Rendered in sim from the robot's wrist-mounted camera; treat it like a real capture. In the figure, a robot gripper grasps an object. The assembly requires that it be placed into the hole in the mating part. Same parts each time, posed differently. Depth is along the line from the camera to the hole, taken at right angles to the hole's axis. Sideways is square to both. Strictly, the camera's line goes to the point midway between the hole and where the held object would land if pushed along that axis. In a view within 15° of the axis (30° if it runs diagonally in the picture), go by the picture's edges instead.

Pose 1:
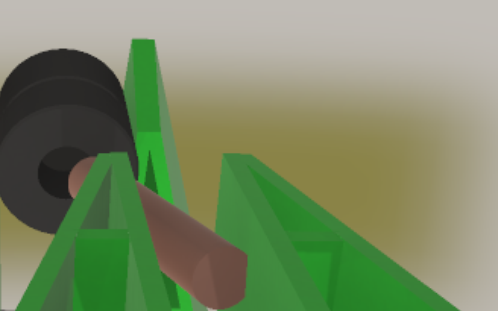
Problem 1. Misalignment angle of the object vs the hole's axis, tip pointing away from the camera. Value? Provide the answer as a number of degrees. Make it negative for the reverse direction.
+9
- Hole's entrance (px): [66, 173]
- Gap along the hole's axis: 2 mm

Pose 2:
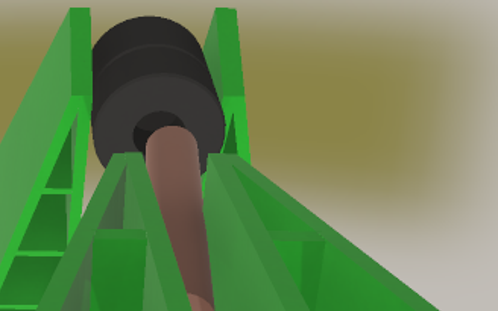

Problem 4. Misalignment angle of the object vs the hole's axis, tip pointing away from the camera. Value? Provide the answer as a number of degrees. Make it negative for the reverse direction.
+3
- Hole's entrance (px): [159, 135]
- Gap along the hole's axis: 17 mm

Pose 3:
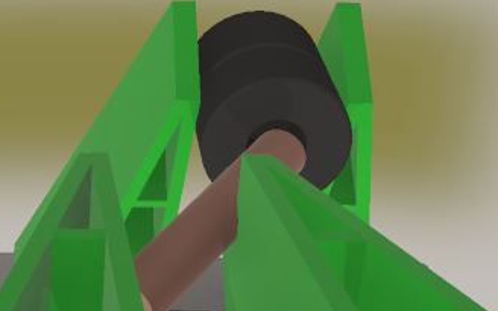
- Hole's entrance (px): [276, 146]
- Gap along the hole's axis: 3 mm

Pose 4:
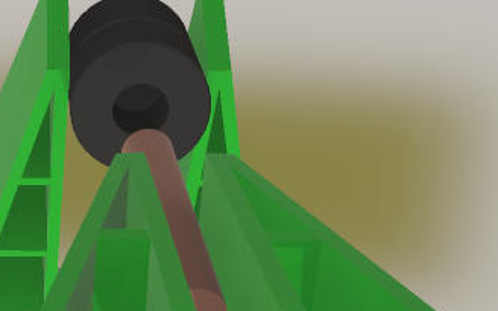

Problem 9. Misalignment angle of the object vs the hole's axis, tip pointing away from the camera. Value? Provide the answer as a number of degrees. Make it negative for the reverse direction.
-1
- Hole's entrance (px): [140, 110]
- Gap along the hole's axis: 9 mm

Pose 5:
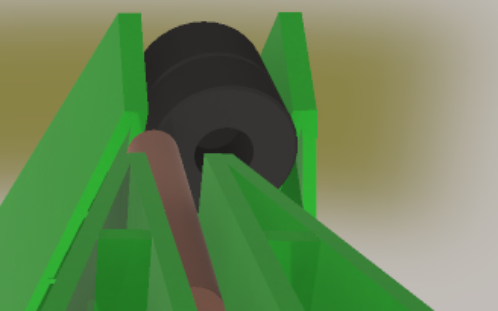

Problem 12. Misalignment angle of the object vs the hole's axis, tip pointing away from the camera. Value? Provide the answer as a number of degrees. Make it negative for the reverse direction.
+4
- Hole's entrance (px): [224, 154]
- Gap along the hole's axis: 0 mm

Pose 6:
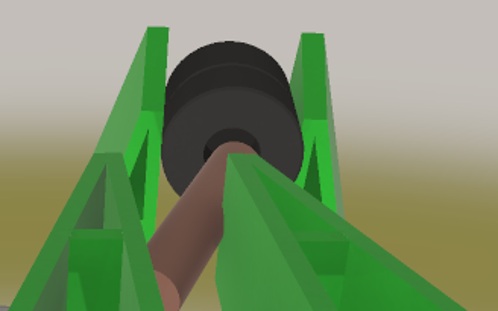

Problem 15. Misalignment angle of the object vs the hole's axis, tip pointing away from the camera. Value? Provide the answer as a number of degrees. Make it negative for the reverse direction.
+3
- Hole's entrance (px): [231, 154]
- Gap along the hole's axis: 9 mm

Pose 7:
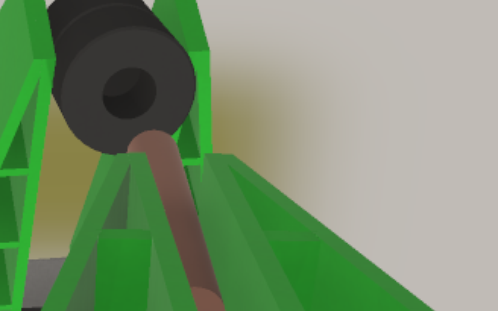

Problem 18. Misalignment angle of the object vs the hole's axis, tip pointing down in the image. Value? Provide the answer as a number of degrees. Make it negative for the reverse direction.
0
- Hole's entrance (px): [129, 93]
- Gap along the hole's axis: 13 mm

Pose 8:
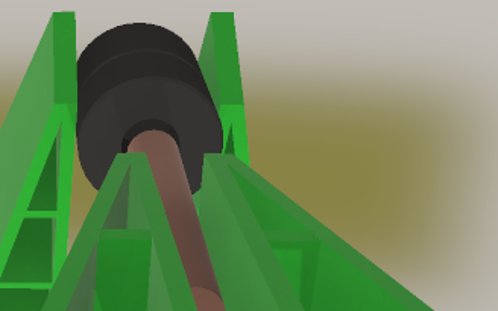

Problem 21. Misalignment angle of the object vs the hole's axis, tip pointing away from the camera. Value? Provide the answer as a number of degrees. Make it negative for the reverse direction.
0
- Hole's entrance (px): [150, 145]
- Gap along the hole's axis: 2 mm
